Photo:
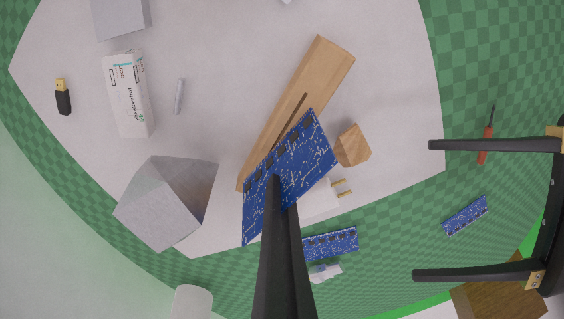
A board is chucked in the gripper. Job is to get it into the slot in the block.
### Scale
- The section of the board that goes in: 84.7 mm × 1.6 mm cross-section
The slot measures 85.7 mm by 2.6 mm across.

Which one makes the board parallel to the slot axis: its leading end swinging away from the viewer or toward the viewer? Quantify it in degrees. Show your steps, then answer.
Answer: Leading end at (274, 147)
50 mm back along its center line: (280, 191)
If it were straight, that would be at (274, 194)
The difference has a component of 2.3 px toward the viewer
At about 1.13 px/mm, that's 2.3 / 1.13 = 2.0 mm
Its back end leans asin(2.0 / 50) = 2° that way, so its leading end points away from the viewer
Answer: 2° toward
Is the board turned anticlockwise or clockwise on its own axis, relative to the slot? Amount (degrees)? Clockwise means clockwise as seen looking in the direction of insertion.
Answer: 12° clockwise
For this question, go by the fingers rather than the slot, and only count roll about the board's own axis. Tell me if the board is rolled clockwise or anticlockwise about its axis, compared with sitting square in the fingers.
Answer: Clockwise
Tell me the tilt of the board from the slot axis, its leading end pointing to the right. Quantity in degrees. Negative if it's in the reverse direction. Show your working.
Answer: Leading end at (274, 147)
50 mm back along its center line: (280, 191)
If it were straight, that would be at (274, 194)
The difference has a component of 5.9 px to the right
At about 1.63 px/mm, that's 5.9 / 1.63 = 3.6 mm
Its back end leans asin(3.6 / 50) = 4° that way, so its leading end points to the left
Answer: -4
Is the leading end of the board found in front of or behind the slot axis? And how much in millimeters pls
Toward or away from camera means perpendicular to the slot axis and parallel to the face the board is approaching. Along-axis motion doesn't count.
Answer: 5.8 mm behind
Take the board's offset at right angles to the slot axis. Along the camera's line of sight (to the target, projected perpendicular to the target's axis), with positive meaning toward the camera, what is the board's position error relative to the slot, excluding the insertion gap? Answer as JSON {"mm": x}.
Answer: {"mm": -5.8}
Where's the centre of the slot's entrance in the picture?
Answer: (278, 138)
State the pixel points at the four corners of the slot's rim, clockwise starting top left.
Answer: (304, 93), (307, 94), (258, 175), (255, 174)
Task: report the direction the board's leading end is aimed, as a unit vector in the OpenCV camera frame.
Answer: [-0.11, -0.57, 0.81]
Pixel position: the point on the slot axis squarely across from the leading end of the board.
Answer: (278, 141)
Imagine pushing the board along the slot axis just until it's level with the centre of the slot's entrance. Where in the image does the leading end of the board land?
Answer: (274, 145)
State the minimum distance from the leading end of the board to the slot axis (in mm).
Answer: 6.6
